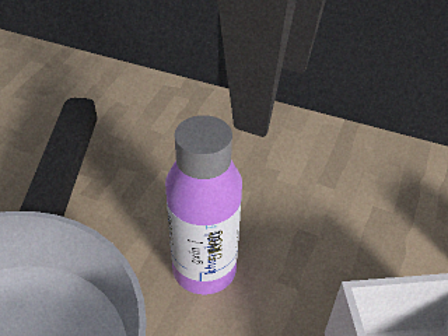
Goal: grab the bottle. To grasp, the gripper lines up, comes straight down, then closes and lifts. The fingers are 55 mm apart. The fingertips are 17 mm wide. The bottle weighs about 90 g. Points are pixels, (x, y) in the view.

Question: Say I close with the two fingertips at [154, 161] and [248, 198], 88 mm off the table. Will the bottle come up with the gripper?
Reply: Yes
